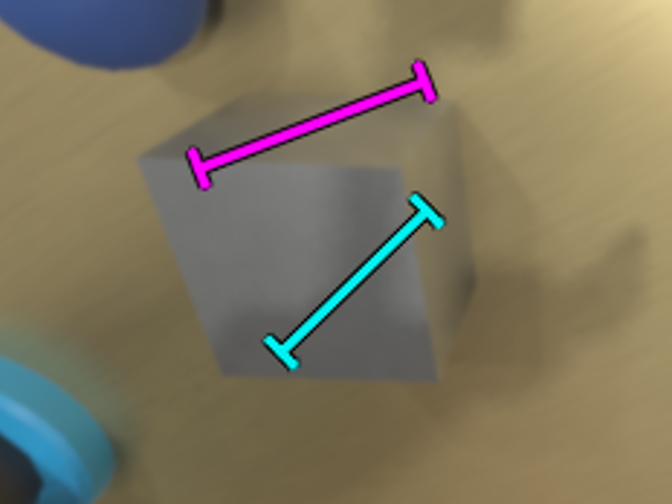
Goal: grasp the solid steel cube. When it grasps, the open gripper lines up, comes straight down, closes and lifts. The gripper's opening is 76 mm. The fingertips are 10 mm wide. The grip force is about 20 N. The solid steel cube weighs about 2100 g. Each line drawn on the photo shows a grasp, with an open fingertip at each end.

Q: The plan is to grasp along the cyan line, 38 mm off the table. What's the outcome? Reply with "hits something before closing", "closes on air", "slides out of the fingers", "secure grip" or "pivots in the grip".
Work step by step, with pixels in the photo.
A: Open fingertips: [281, 352] and [426, 210]
Way in: a finger hits the solid steel cube at [391, 235].
Answer: hits something before closing
